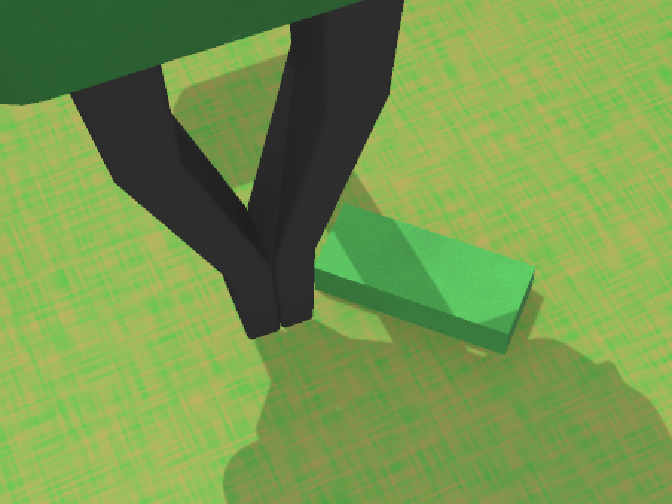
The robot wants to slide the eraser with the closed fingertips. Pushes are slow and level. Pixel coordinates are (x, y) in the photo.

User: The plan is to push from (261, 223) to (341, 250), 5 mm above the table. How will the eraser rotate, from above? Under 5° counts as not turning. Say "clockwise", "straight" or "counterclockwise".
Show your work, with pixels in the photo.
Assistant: In the photo, it goes mostly right.
The center of mass is at (424, 278).
The push's line passes through the center of mass.
Pushing right, through the center of mass, slides it with almost no turn.
Answer: straight
